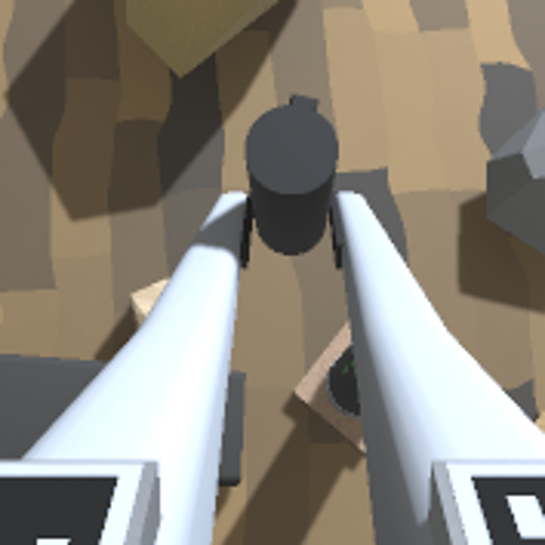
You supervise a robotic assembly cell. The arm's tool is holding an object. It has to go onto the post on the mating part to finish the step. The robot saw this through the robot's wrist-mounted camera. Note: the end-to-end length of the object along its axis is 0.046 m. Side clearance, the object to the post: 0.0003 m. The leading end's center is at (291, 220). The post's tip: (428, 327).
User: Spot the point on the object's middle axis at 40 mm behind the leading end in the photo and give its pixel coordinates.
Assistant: (291, 160)
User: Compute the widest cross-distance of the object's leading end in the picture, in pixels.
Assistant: 71 px
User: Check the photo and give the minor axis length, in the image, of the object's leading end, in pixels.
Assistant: 69 px
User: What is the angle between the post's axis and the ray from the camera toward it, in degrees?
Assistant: 17°
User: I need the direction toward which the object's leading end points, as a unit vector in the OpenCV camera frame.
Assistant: [0.00, 0.36, 0.93]
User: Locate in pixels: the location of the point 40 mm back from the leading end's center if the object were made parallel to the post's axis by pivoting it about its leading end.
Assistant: (313, 145)
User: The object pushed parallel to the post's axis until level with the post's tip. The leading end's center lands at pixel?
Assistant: (290, 221)
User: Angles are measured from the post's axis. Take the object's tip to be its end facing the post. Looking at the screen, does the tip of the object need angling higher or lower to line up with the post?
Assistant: Lower
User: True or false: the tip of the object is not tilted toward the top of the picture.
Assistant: False
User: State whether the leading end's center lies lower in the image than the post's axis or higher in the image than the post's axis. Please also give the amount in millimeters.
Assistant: Higher, 20.6 mm
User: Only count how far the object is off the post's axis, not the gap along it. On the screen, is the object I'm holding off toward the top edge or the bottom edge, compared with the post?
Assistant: top
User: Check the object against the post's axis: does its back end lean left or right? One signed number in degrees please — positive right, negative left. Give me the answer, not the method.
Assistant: -5
